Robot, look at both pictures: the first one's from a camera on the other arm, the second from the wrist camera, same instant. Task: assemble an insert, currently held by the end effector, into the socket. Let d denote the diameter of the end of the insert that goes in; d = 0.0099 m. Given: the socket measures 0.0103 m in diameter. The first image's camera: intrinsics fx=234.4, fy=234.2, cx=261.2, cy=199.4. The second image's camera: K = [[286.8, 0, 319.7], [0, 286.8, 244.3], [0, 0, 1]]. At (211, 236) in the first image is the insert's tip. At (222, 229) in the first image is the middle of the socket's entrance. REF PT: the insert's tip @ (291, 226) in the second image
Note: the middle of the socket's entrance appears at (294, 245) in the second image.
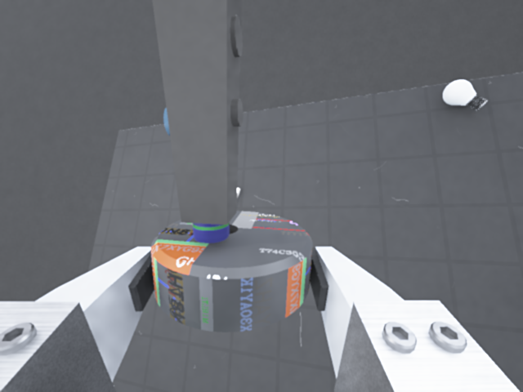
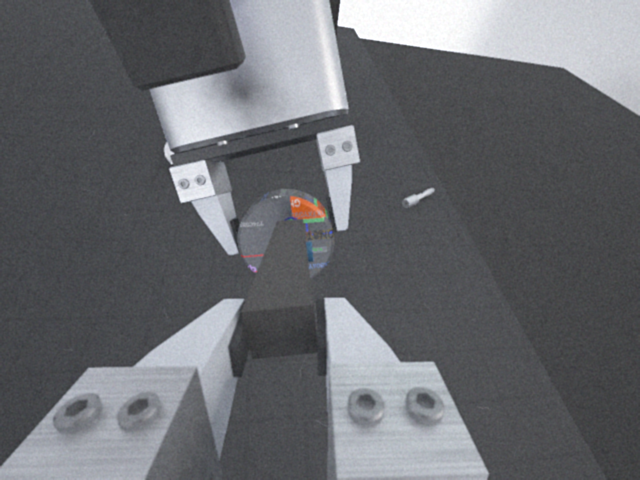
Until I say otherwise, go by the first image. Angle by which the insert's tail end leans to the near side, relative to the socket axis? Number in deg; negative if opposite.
-0.4

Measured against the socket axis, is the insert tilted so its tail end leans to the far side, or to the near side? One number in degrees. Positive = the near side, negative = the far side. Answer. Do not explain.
-0.4

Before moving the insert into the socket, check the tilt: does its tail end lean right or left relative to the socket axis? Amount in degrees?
Left, 1.2 degrees

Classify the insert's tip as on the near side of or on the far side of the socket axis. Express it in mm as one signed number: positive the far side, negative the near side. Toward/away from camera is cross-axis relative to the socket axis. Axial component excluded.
-11.0

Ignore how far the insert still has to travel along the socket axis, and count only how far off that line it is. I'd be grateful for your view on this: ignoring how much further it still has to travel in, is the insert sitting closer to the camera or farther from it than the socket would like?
closer
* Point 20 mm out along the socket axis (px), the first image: (222, 169)
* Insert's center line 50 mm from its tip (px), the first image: (202, 37)
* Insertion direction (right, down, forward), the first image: [-0.03, 0.97, 0.23]
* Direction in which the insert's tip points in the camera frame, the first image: [-0.01, 0.97, 0.23]
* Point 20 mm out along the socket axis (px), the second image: (292, 264)
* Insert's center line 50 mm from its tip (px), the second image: (286, 278)
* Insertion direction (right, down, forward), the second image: [-0.04, -0.41, 0.91]
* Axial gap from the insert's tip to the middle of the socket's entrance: 2.1 mm
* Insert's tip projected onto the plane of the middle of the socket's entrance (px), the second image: (292, 224)
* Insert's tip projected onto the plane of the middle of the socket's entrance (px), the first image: (211, 243)

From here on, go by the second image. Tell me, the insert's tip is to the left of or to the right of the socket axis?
Left
